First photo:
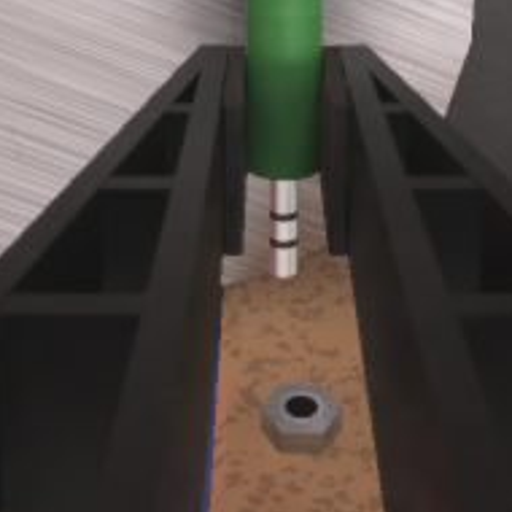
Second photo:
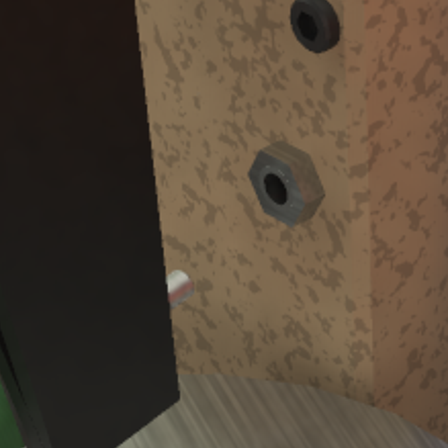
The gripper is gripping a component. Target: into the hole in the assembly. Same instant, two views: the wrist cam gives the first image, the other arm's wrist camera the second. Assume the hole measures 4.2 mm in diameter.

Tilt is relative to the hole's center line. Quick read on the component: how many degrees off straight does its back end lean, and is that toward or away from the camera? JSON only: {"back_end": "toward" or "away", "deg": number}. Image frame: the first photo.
{"back_end": "away", "deg": 9}
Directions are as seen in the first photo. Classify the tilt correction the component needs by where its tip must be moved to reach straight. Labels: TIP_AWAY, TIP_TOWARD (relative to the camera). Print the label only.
TIP_AWAY
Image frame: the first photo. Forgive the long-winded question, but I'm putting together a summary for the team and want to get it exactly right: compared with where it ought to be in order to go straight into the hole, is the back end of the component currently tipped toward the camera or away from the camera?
Away
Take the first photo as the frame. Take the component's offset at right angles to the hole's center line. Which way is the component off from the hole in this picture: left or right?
left
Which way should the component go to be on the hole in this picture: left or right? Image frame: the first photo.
right
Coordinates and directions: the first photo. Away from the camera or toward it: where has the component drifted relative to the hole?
Away from it
